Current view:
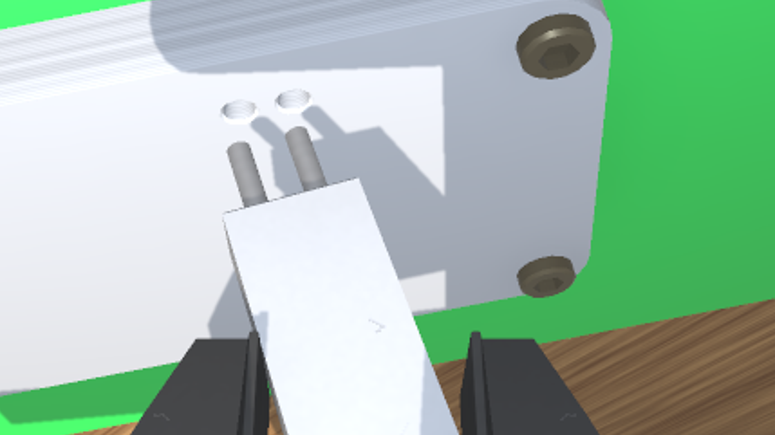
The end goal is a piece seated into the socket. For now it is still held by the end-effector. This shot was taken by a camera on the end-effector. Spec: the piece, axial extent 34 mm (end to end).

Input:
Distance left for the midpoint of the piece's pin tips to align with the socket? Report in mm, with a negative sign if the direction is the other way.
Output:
-0.3
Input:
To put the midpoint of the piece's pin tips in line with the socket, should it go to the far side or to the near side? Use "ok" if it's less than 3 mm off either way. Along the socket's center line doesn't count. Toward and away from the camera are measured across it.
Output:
Far side
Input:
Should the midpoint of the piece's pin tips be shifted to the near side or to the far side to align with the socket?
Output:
Far side
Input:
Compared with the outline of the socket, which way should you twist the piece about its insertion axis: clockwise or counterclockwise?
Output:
Twist it counterclockwise.
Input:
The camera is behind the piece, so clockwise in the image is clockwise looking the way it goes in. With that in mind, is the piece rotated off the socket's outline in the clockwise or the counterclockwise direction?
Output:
It's rotated off in the clockwise direction.
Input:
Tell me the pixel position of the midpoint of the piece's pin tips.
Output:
(267, 141)
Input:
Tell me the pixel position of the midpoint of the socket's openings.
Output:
(266, 107)
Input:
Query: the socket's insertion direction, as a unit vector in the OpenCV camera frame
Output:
[-0.15, -0.82, 0.56]
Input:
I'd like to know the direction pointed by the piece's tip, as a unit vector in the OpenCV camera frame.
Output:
[-0.31, -0.78, 0.55]
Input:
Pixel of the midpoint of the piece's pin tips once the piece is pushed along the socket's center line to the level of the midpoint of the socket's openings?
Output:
(258, 77)
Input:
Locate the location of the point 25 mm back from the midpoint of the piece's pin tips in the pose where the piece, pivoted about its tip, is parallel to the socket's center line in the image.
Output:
(303, 416)
